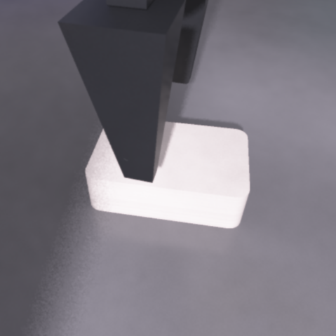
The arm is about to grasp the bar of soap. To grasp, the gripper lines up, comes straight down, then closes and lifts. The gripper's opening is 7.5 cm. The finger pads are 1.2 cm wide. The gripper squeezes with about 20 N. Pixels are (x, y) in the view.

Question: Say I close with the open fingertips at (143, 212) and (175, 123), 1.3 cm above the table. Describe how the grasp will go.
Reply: It's held firmly, and lifts cleanly.
